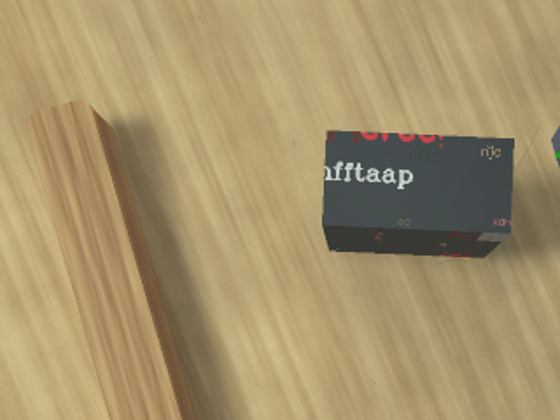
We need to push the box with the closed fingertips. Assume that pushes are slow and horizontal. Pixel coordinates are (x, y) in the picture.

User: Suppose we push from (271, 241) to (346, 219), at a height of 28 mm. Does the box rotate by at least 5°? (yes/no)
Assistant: no

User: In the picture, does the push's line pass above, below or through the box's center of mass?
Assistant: Through it

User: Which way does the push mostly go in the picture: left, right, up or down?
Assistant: right
